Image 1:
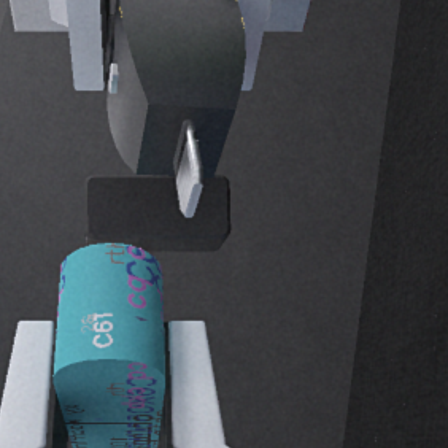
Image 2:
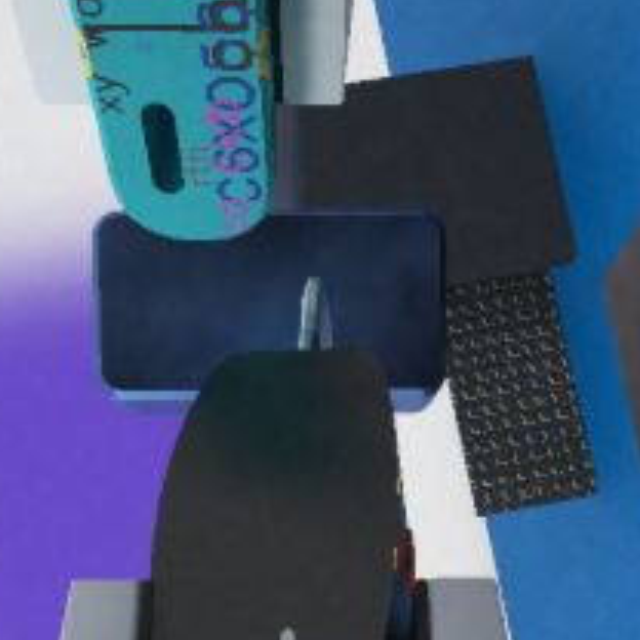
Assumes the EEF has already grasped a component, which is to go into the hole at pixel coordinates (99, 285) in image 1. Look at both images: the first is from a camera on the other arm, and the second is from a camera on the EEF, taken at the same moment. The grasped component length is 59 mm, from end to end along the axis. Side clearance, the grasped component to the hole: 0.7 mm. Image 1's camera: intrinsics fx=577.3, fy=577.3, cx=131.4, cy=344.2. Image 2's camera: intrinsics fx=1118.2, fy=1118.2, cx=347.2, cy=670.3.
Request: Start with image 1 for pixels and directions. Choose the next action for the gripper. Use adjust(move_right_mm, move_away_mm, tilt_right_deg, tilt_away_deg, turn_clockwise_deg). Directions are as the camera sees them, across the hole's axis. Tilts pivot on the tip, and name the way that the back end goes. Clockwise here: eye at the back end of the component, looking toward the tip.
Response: adjust(-15.9, 14.8, 4, -3, 8)

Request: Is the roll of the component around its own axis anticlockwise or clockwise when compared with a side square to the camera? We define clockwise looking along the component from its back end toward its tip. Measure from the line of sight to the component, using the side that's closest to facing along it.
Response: Anticlockwise

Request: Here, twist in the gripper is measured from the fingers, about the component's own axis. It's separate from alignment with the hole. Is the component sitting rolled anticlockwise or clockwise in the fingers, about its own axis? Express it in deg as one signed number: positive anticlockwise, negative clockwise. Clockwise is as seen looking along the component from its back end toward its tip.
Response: 7
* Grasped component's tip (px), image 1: [193, 201]
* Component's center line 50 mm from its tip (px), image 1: [162, 22]
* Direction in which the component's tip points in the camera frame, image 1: [0.07, 0.85, -0.51]
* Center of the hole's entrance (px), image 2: [163, 150]
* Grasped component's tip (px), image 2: [319, 302]
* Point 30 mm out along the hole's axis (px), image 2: [146, 397]
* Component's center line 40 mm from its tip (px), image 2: [292, 617]
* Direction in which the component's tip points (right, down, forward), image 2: [0.05, -0.89, 0.44]
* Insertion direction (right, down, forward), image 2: [-0.02, -0.92, 0.39]
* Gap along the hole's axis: 6.0 mm
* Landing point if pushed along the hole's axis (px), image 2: [319, 260]
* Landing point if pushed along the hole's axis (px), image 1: [195, 231]

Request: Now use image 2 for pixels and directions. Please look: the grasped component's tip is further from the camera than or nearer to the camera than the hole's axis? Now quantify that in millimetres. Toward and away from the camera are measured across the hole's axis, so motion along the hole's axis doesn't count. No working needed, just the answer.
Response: Further, 13.8 mm

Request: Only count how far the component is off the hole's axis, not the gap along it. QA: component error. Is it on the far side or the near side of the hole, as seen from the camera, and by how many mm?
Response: Far side, 13.8 mm
